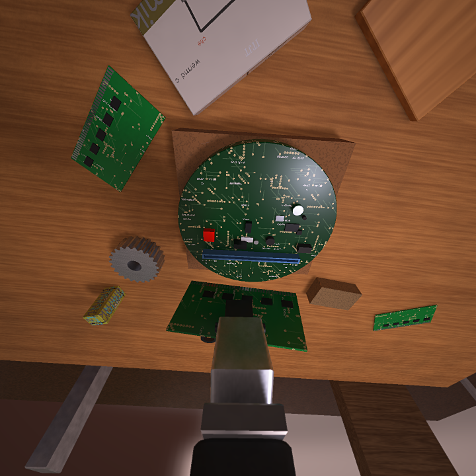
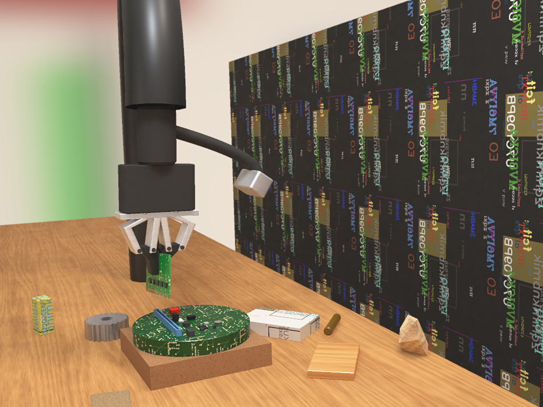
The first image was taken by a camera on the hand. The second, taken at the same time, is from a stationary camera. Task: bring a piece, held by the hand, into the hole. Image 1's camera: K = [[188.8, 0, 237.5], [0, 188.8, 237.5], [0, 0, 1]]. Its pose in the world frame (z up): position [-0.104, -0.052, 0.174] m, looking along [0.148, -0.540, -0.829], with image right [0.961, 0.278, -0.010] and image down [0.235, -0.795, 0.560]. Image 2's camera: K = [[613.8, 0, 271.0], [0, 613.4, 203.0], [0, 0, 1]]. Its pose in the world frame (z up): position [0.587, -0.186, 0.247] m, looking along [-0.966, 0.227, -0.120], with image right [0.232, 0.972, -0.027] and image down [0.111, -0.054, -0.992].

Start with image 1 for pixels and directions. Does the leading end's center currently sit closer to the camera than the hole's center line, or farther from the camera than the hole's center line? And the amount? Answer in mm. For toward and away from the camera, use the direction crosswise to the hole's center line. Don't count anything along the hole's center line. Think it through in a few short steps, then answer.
Image 1: leading end at (242, 287), hole at (251, 258)
Image 2: leading end at (157, 294), hole at (166, 318)
Let g be the gap along the axis, d the offset away from image 1's camera, and s the offset to the right in image 1
s ≈ -8.3 mm
In image 1 it looks 21.4 mm out along the axis: 0.65 g + 0.76 d + 0.03 s = 21.4
In image 2 it looks 26.5 mm out along the axis: 0.96 g - 0.11 d - 0.27 s = 26.5
Solving: g = 26.0 mm, d = 6.3 mm
=> Farther, 6.3 mm

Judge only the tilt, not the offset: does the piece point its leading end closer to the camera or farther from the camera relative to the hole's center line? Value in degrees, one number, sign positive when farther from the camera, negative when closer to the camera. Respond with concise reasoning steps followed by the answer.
Leading end at (242, 287)
10 mm back along its center line: (240, 296)
If it were straight, that would be at (242, 297)
The difference has a component of 1.1 px closer to the camera
At about 0.89 px/mm, that's 1.1 / 0.89 = 1.2 mm
Its back end leans asin(1.2 / 10) = 7° that way, so its leading end points farther from the camera
=> 7

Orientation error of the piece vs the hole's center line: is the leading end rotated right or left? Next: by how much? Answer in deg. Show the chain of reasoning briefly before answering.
Leading end at (242, 287)
10 mm back along its center line: (240, 296)
If it were straight, that would be at (242, 297)
The difference has a component of 1.5 px left
At about 1.37 px/mm, that's 1.5 / 1.37 = 1.1 mm
Its back end leans asin(1.1 / 10) = 6° that way, so its leading end points right
=> Right, 6°

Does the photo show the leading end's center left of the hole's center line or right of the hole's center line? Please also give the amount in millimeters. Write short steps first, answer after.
Leading end at (242, 287), hole at (251, 258)
Gap along the axis ≈ 26.0 mm
Pushed straight in, it lands at (242, 264)
Its miss has a component of 9.4 px left
Scale that way ≈ 1.14 px/mm
Offset = 9.4 / 1.14 = 8.2 mm
=> Left, 8.2 mm
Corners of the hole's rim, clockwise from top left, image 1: (205, 255), (296, 260), (296, 262), (205, 257)
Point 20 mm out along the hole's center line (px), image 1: (252, 275)
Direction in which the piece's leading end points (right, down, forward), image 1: [0.13, -0.45, 0.88]
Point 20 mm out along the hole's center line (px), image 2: (165, 300)
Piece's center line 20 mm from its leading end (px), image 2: (157, 275)
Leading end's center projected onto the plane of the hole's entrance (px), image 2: (158, 317)

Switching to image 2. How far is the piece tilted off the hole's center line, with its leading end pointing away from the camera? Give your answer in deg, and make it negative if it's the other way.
-9

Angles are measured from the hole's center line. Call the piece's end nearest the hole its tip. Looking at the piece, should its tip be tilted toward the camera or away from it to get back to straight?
away
